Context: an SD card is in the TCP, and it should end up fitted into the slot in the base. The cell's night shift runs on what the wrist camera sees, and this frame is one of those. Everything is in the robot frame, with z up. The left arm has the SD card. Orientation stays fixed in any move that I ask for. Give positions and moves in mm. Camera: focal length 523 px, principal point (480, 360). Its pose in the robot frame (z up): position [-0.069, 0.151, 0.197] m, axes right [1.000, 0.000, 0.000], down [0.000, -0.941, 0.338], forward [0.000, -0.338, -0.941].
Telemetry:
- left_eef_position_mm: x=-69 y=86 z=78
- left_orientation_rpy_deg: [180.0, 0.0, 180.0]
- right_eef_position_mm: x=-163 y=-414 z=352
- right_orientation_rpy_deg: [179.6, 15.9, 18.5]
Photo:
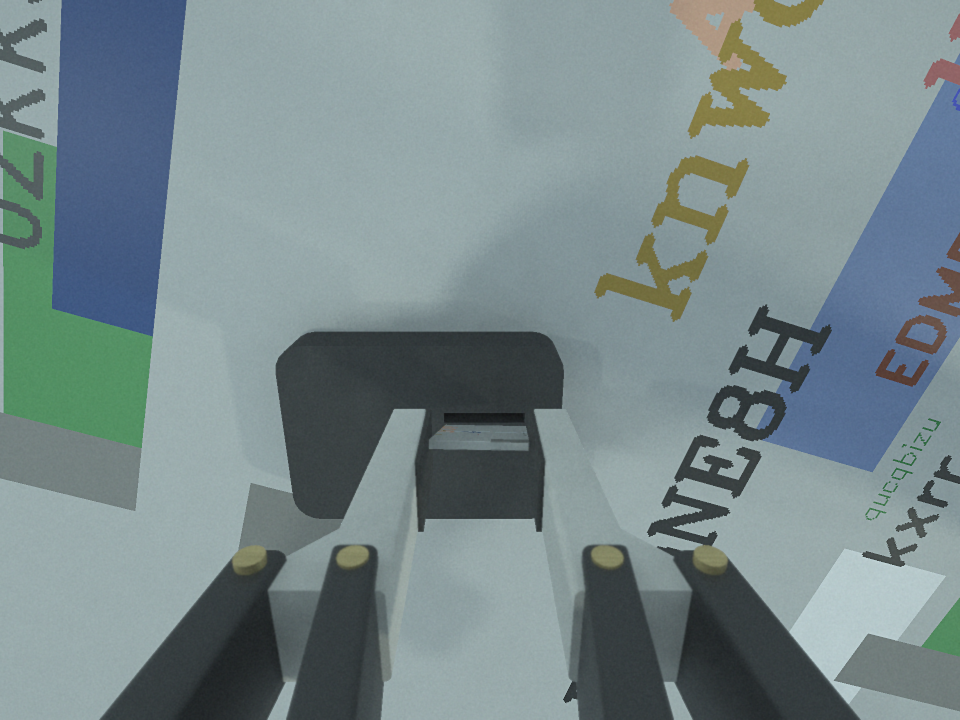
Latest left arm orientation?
[180.0, 0.0, 180.0]
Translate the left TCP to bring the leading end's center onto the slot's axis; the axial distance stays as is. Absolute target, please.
x=-69 y=86 z=78
